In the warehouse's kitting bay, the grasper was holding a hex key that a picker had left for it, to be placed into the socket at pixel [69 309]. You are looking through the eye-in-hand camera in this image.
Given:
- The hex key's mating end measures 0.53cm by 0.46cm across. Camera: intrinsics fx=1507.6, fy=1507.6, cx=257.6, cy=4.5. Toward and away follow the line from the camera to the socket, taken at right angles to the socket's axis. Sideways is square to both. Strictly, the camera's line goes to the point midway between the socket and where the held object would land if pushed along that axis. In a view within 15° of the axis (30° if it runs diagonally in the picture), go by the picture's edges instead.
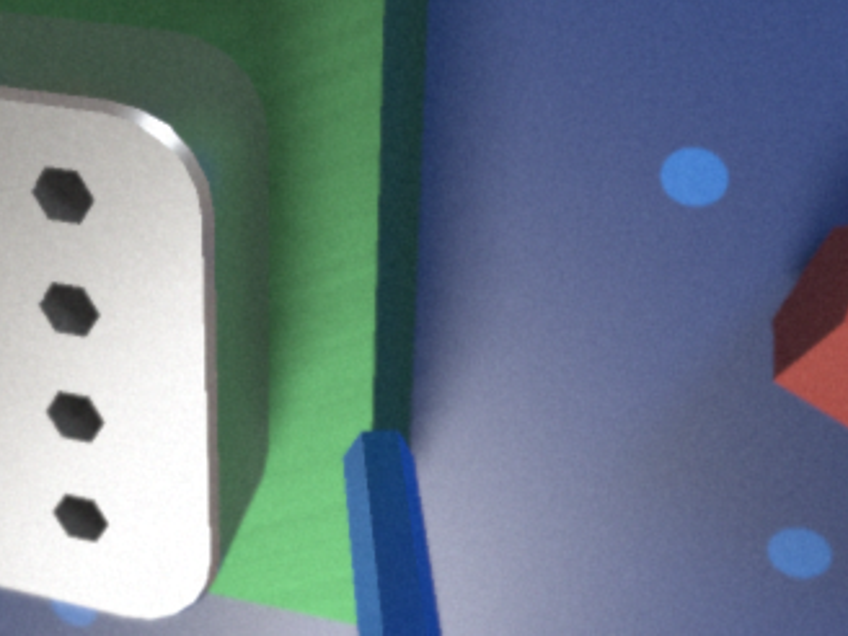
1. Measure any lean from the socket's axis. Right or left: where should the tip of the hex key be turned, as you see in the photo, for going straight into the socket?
right

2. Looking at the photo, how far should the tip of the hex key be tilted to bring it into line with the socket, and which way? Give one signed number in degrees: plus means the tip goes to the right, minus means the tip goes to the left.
15°

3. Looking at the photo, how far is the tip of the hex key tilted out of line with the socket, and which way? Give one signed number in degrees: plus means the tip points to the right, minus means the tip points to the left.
-15°

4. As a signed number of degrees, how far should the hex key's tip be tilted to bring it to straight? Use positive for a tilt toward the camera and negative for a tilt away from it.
+9°

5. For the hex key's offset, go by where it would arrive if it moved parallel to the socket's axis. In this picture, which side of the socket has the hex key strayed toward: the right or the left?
It has strayed toward the right.

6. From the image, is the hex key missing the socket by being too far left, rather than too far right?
No
